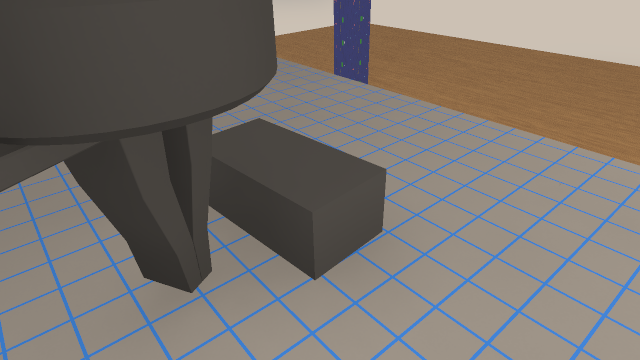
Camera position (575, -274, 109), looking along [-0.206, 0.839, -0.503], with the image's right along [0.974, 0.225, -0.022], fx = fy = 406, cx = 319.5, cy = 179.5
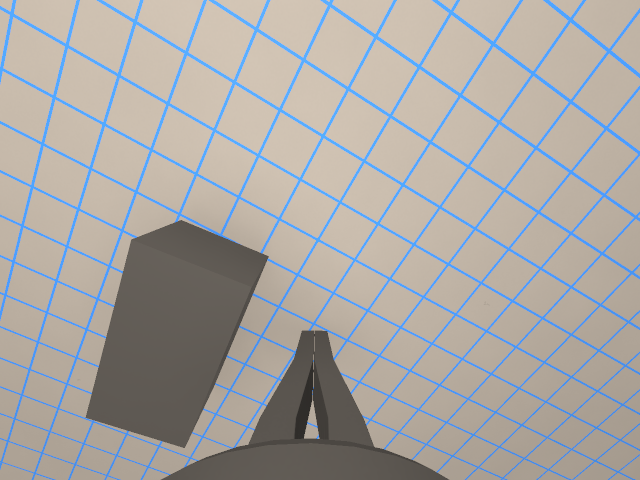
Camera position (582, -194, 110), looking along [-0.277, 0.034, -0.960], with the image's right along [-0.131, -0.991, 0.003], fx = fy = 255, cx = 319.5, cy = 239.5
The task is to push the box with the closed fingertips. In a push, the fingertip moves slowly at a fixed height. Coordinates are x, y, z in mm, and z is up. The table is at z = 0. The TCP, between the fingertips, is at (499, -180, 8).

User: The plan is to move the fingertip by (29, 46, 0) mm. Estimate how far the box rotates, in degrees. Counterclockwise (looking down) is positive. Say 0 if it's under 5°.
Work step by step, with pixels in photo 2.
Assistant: The push goes from (314, 349) to (203, 306).
In photo 2, it goes mostly left.
The center of mass is at (182, 331). Projected to the push's height, it's at (191, 321).
The push's line passes above the center of mass.
Pushing left, above the center of mass, turns it counterclockwise.
Answer: 25
